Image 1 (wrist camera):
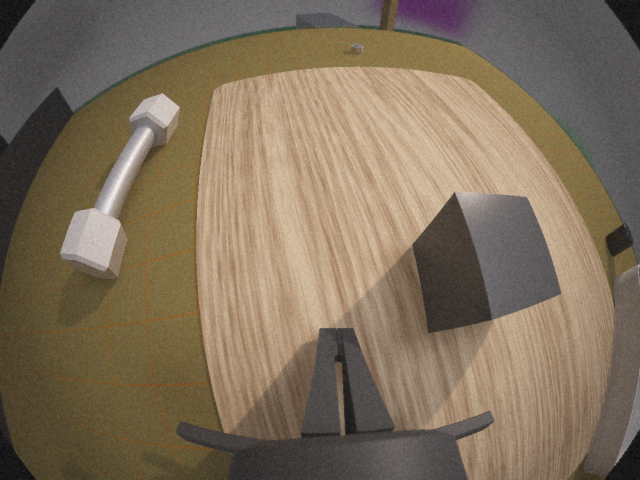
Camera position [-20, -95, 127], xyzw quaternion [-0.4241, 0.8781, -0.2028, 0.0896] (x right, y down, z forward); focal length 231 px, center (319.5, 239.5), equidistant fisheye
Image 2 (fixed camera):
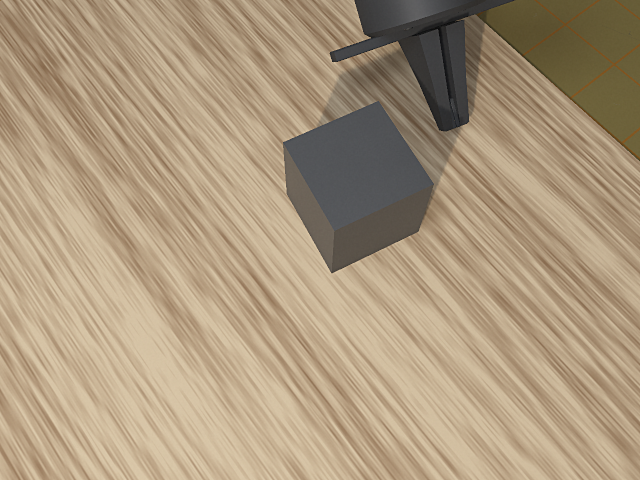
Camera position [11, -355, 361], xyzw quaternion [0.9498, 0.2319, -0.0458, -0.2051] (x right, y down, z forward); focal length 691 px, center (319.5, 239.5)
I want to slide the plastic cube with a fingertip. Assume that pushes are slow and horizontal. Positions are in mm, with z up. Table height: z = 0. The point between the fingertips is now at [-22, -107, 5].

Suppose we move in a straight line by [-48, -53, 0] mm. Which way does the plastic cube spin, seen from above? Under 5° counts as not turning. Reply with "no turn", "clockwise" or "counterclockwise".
counterclockwise
